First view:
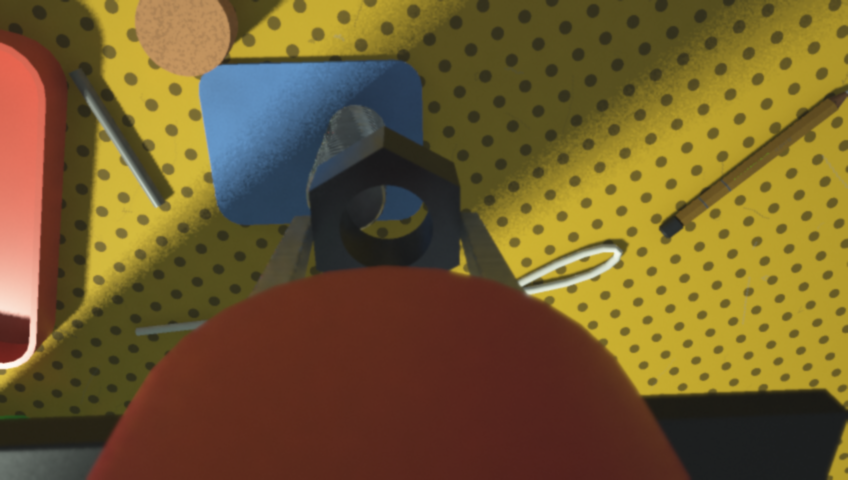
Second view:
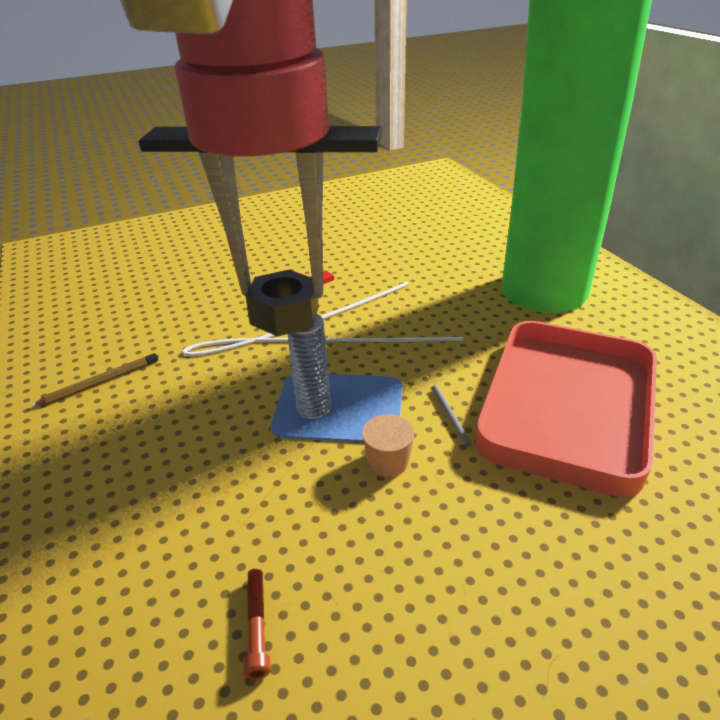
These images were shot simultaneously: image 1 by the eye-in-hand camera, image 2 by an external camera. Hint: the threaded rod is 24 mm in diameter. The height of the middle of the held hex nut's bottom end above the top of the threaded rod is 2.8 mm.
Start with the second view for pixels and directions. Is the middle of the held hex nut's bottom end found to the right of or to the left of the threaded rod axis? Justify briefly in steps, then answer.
Leading end at (284,316), threaded rod at (304,321)
Gap along the axis ≈ 2.8 mm
Pushed straight on, it lands at (285,320)
Its miss has a component of 19.2 px to the left
Scale that way ≈ 1.64 px/mm
Offset = 19.2 / 1.64 = 11.7 mm
Answer: Left
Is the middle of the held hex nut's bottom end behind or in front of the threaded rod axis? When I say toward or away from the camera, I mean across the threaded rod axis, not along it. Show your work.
The second view: leading end at (284,316), threaded rod at (304,321)
The first view: leading end at (387,200), threaded rod at (345,197)
Let g be the gap along the axis, d the offset away from the second view's camera, and s the offset to the right in the second view
s ≈ -11.7 mm
In the second view it looks 4.2 mm out along the axis: 0.83 g + 0.56 d + 0.01 s = 4.2
In the first view it looks -1.2 mm out along the axis: 0.36 g + 0.83 d + 0.43 s = -1.2
Solving: g = 3.0 mm, d = 3.3 mm
Answer: Behind
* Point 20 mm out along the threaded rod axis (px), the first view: (341,223)
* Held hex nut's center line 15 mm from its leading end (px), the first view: (386,221)
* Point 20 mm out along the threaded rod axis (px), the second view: (302,293)
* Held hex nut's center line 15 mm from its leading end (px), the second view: (282,295)
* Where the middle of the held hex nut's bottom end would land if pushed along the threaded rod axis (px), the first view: (387,197)
